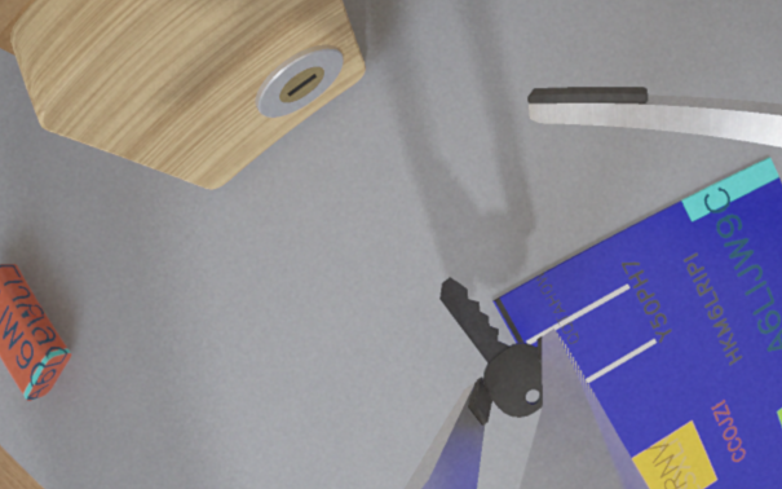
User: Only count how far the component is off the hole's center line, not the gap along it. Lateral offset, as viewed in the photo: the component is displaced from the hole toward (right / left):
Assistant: Right
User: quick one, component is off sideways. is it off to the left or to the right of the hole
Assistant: to the right
